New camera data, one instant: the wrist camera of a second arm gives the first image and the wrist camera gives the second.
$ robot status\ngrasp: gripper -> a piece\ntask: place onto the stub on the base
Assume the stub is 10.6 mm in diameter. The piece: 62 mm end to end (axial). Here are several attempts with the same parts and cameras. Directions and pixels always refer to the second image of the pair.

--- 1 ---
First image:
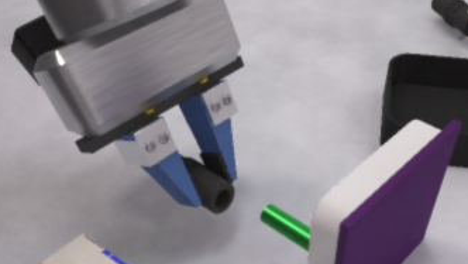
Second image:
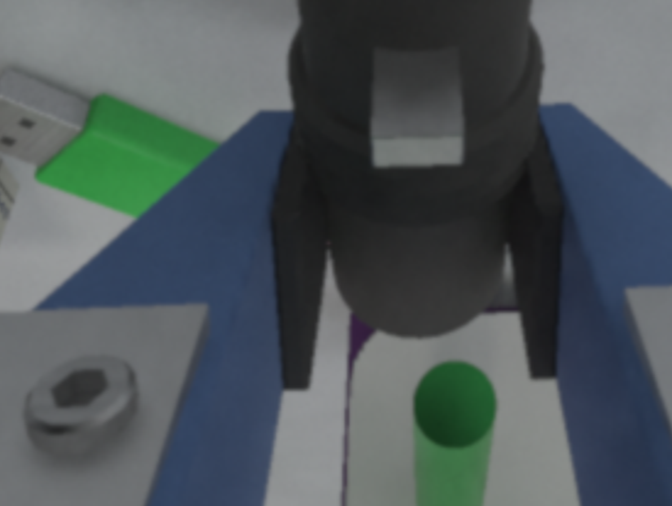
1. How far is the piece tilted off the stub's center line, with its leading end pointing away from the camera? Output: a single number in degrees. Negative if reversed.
-2
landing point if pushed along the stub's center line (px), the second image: [420, 364]

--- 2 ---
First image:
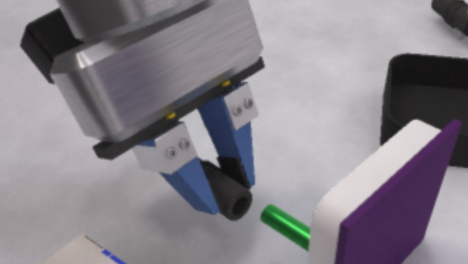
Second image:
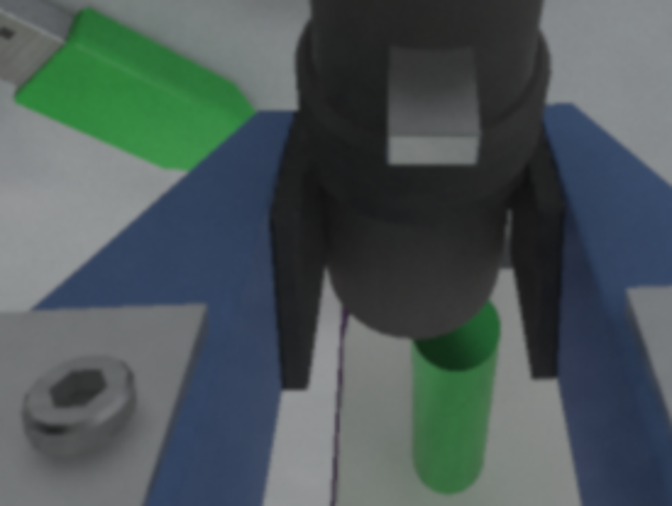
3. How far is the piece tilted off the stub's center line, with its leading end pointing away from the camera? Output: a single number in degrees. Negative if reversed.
0
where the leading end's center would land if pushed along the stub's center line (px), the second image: [414, 321]
